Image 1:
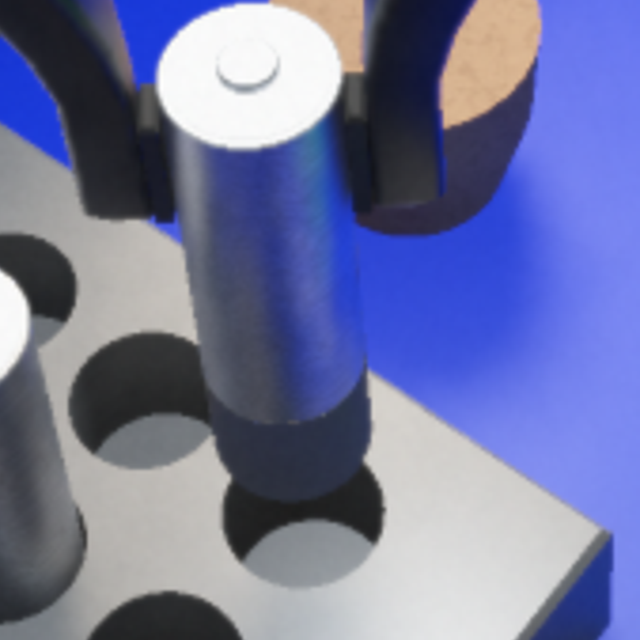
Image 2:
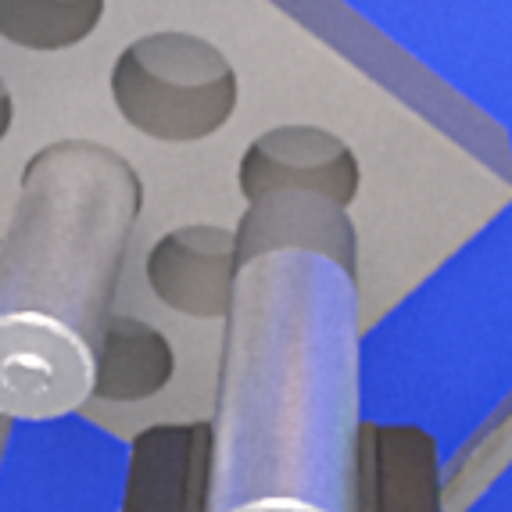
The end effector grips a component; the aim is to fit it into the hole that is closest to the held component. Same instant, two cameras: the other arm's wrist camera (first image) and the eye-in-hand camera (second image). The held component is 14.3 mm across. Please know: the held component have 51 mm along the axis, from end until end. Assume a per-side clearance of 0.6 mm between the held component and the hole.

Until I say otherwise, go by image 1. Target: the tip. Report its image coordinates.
[293, 431]
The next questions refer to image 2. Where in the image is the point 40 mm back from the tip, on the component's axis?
[283, 480]
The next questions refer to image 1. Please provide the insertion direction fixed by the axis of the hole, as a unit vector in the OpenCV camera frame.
[0.08, 0.75, 0.66]
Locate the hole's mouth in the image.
[303, 511]
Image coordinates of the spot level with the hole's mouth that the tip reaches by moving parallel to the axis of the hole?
[303, 511]
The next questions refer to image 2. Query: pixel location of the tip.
[295, 237]
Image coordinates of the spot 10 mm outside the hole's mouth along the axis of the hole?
[296, 220]
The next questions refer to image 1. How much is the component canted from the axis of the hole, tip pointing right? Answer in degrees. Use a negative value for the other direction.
0
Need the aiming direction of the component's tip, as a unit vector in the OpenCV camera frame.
[0.08, 0.75, 0.66]
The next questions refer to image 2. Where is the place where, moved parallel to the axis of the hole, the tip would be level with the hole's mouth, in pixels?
[299, 176]
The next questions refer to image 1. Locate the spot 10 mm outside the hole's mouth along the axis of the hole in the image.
[295, 453]
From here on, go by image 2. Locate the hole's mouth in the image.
[299, 176]
